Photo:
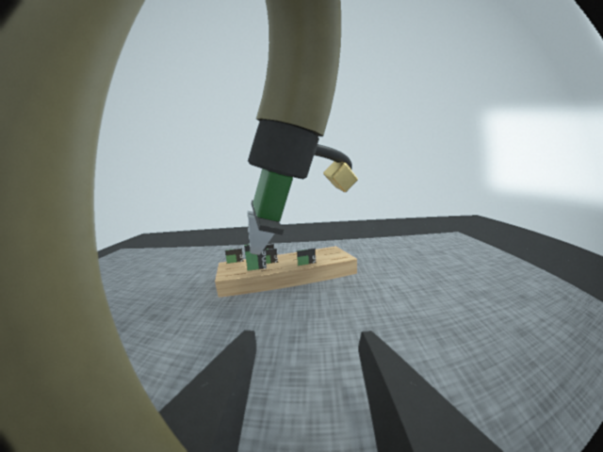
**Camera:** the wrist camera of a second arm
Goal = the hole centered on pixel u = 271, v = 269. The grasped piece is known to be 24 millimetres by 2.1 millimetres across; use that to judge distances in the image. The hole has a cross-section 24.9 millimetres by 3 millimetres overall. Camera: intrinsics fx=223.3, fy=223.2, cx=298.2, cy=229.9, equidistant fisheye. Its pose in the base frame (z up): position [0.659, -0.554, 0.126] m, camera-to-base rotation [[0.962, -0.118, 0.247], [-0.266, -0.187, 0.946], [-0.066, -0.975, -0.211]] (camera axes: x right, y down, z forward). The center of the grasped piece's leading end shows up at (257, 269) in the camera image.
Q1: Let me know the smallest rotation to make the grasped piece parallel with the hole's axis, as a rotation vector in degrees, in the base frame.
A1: [0, -1, 0]
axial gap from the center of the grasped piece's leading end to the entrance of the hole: 2.4 mm

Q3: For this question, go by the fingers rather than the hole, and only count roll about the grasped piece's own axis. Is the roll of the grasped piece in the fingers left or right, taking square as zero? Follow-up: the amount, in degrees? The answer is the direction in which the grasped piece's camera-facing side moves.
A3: 0°
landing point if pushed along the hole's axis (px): (257, 271)
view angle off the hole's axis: 68°

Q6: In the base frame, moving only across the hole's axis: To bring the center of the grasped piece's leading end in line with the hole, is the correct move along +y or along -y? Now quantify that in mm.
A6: Hard to tell from this view: probably between 12.0 mm -y and 2.0 mm +y. I'd look again from closer, or from another side.

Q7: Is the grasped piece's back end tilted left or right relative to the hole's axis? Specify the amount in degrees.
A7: 1° right
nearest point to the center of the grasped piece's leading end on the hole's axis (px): (271, 267)
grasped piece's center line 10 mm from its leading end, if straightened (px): (256, 261)

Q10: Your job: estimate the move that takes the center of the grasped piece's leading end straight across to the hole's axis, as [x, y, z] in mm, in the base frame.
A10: [17.7, -0.4, 0.0]

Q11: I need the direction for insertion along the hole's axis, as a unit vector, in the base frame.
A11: [0.00, 0.00, -1.00]

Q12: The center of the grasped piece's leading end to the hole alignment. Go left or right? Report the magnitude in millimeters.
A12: 17.7 mm right
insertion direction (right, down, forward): [0.07, 0.98, 0.21]
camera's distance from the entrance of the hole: 27.3 cm

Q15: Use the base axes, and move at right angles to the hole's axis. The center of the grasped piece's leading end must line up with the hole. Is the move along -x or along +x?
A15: +x

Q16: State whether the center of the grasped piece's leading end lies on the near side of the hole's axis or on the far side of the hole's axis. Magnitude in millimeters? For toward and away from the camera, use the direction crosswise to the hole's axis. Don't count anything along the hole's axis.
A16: Can't tell exactly from this view: probably between 7.0 mm to the near side and 7.0 mm to the far side. A closer look or another angle would help.
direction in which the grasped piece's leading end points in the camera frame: [0.05, 0.98, 0.21]
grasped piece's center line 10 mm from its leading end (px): (256, 261)
